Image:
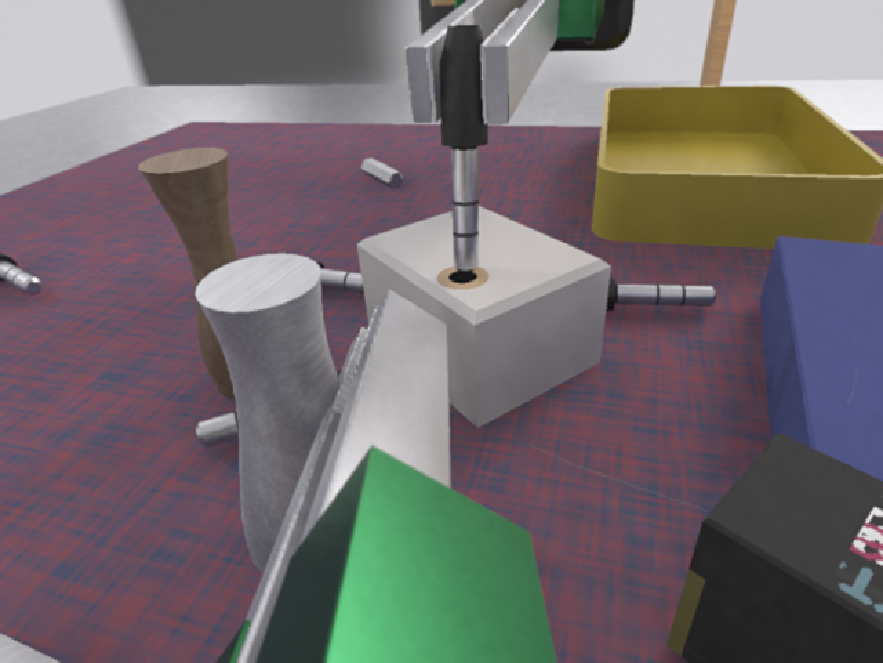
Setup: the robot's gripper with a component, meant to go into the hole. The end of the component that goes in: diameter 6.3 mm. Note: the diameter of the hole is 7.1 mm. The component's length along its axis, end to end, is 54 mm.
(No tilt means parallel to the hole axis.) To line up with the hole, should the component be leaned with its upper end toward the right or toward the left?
Its upper end should be leaned toward the left.
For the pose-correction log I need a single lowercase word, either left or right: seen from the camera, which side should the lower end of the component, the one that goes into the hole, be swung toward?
right
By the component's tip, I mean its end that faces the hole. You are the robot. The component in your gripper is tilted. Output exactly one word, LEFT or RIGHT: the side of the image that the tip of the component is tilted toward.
LEFT
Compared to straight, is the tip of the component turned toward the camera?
Yes
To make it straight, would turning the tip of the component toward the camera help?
No
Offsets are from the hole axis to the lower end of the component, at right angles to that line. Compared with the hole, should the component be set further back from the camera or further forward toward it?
Further forward
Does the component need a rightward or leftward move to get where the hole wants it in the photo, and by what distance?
Leftward, 0.8 mm
